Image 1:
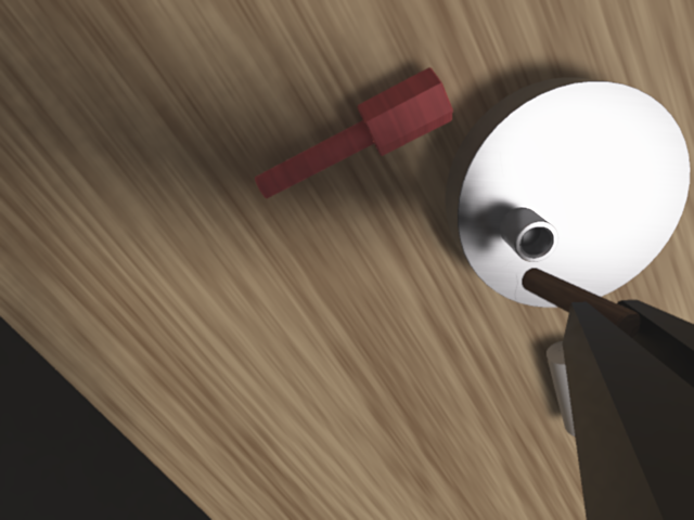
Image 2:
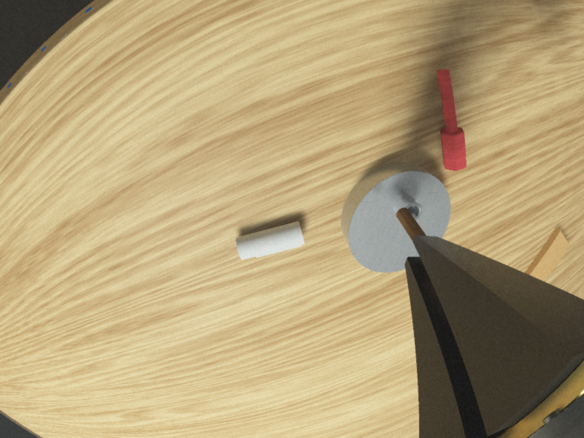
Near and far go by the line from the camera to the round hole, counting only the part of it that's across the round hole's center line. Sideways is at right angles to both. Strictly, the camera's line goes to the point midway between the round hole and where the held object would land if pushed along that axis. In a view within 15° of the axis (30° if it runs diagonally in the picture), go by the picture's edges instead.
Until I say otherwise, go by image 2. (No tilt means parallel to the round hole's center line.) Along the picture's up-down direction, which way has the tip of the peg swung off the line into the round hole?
Upward

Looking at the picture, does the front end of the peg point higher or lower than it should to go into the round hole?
higher

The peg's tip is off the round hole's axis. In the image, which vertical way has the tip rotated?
Up

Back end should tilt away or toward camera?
toward

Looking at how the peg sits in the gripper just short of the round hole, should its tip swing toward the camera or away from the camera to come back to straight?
Its tip should swing 13.1° away from the camera.

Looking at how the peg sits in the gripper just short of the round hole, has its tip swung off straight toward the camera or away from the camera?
Its tip has swung 13.1° toward the camera.

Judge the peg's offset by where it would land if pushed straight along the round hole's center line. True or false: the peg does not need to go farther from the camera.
False

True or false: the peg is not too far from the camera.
True
